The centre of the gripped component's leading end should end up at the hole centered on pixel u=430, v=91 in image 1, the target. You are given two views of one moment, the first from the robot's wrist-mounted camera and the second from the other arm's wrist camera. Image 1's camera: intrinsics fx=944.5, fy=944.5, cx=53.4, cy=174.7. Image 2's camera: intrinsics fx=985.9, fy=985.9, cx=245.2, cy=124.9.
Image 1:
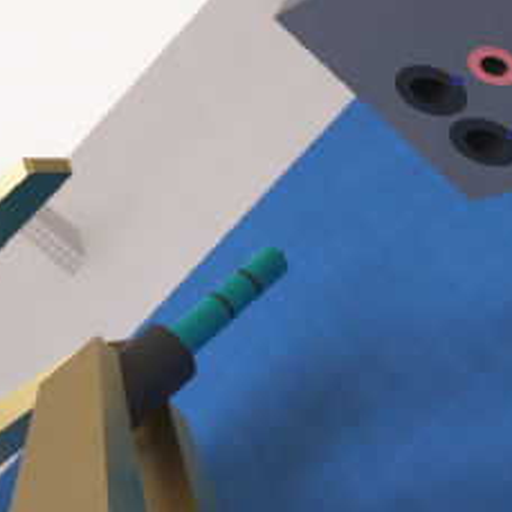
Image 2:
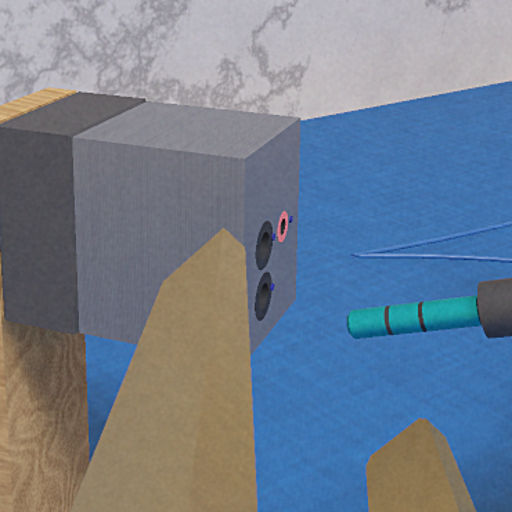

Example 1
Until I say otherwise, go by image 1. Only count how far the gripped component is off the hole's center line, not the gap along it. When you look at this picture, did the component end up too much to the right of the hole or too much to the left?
left
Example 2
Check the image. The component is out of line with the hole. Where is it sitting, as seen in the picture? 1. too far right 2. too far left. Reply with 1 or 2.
2
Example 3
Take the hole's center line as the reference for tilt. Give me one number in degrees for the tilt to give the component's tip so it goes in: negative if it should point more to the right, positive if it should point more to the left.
+15°
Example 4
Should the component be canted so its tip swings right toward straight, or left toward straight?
Left
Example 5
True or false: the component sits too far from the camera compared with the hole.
True
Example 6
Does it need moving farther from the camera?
No.
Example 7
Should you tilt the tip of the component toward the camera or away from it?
toward
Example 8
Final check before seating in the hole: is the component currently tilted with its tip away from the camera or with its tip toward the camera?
It is tilted with its tip 9° away from the camera.
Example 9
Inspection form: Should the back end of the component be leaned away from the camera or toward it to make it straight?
The back end should be leaned 9° away from the camera.
